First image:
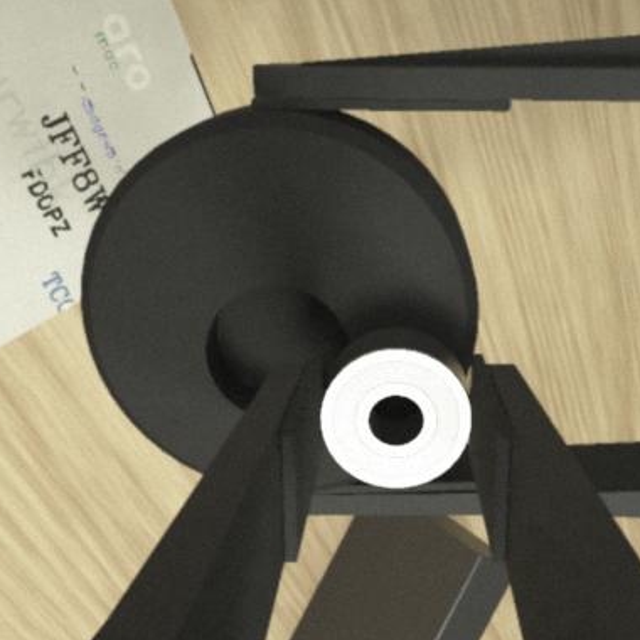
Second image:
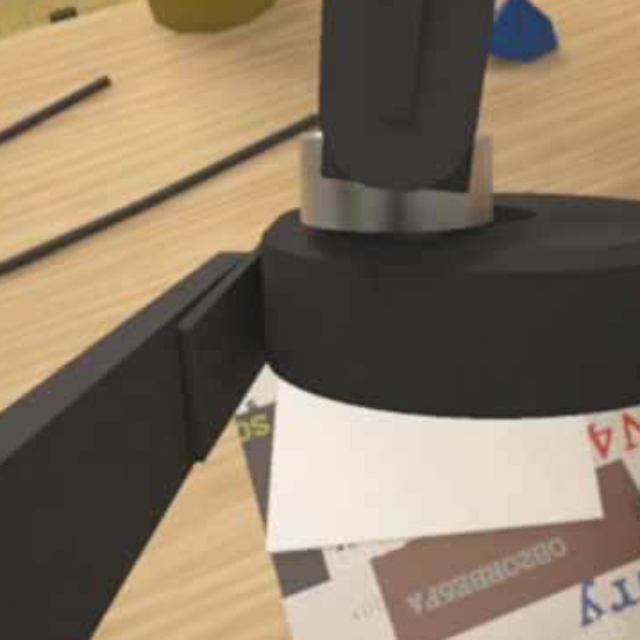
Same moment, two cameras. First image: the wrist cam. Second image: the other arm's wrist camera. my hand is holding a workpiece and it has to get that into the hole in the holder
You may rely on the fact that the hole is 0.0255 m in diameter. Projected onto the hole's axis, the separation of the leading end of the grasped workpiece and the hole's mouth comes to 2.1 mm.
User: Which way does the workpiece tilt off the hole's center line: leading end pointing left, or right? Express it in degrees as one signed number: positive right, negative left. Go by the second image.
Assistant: 0

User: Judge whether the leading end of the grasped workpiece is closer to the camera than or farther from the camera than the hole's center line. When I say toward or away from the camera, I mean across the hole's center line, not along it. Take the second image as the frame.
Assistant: closer
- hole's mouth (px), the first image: [278, 355]
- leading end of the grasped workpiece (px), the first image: [396, 395]
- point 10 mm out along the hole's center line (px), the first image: [270, 375]
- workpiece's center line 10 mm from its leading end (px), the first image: [396, 418]
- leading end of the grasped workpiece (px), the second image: [397, 218]
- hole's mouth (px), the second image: [453, 213]
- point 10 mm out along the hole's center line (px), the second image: [453, 148]
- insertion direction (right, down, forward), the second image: [0.00, 0.98, 0.19]
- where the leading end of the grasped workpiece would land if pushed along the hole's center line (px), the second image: [397, 233]
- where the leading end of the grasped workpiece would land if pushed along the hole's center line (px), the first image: [396, 391]

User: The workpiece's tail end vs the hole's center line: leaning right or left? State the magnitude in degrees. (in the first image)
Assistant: 0°
